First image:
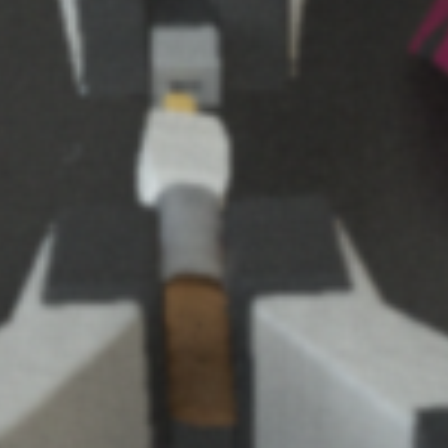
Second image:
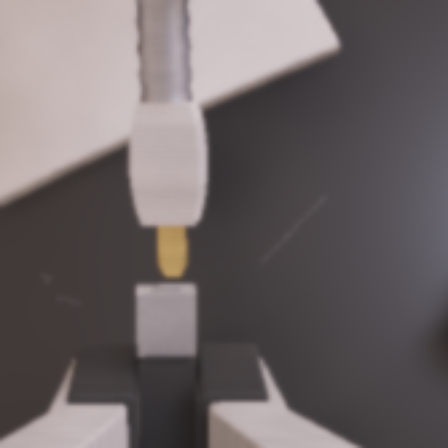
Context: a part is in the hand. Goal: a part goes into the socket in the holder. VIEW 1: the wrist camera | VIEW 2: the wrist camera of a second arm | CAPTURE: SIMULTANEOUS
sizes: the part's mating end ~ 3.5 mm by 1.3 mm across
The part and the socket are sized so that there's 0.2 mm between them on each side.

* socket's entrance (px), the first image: (186, 86)
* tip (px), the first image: (178, 97)
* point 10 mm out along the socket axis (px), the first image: (188, 138)
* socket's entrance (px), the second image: (165, 289)
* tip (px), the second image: (173, 274)
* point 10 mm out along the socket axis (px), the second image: (164, 214)
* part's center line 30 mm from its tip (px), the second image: (164, 47)
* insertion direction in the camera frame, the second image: [0.02, 0.94, 0.35]
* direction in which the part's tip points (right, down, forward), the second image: [0.04, 0.89, 0.46]
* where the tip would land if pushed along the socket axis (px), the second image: (173, 289)
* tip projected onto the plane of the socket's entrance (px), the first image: (177, 87)
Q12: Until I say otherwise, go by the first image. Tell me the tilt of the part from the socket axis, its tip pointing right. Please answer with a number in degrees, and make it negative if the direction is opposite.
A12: -1
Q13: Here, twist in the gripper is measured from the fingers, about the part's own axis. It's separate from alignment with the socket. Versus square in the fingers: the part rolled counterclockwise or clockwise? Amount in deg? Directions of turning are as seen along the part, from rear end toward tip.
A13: Unclear from this view: somewhere between 42 degrees clockwise and 0 degrees. I'd look again from closer, or from another side.
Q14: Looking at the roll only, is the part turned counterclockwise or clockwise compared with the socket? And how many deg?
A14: Hard to tell from this view: probably between 20 degrees clockwise and 23 degrees counterclockwise. I'd look again from closer, or from another side.
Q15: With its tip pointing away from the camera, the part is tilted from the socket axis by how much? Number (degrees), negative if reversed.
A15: 7
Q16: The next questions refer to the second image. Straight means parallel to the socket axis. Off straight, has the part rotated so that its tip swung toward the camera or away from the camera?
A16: Away from the camera
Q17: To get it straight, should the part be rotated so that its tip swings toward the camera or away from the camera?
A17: Toward the camera
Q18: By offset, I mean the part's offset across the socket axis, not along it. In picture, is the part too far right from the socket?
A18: Yes
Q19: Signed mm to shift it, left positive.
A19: 1.0 mm
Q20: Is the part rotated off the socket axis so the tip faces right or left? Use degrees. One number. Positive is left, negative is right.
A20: -1
